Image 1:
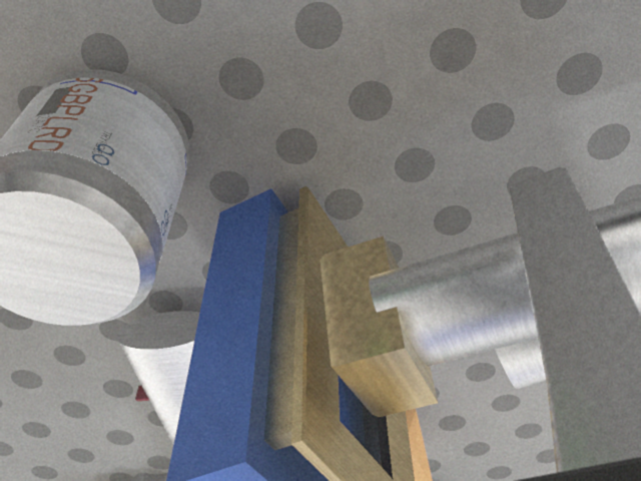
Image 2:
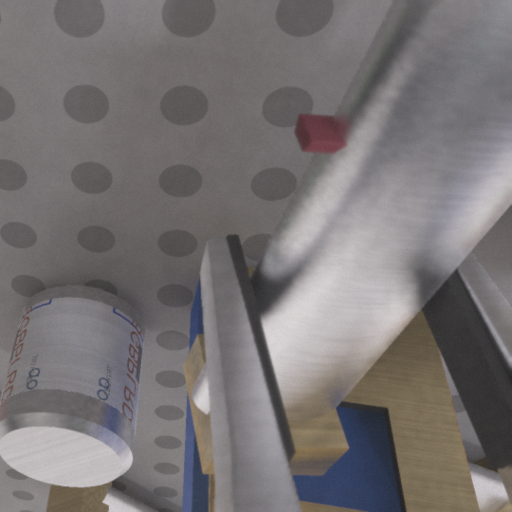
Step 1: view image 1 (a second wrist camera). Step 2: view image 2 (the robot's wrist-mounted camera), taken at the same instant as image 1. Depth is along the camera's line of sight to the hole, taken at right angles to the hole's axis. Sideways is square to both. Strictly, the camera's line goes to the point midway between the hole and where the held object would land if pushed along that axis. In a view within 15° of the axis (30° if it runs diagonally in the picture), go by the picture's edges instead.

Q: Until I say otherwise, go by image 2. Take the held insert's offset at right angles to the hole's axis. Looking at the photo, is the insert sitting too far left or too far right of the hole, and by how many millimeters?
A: Too far left, 14.2 mm
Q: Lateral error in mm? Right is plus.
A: -14.2 mm
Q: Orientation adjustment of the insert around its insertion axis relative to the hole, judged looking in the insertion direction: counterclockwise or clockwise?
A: clockwise
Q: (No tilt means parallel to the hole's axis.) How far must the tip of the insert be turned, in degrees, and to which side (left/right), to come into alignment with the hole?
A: 6 degrees, right
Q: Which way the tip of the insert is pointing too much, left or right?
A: It points too much to the left.
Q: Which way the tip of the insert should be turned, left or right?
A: It should be turned to the right.
